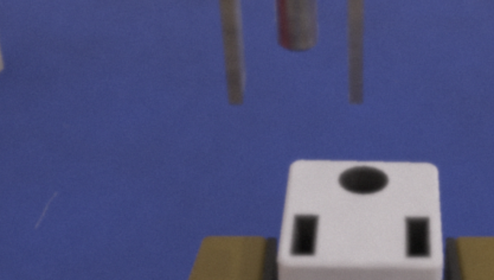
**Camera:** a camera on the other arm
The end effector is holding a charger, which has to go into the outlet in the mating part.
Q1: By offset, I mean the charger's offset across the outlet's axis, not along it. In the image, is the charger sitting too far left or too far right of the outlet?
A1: Left
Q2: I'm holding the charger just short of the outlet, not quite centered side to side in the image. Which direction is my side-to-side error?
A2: Leftward.
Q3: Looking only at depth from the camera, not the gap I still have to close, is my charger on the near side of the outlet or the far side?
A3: It's on the far side.
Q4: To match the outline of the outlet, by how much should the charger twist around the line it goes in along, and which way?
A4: Clockwise, 4°.
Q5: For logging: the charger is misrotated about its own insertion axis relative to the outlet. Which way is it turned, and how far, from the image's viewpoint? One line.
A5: counterclockwise 4 degrees
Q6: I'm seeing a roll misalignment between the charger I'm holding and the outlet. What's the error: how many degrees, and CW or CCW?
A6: 4° CCW
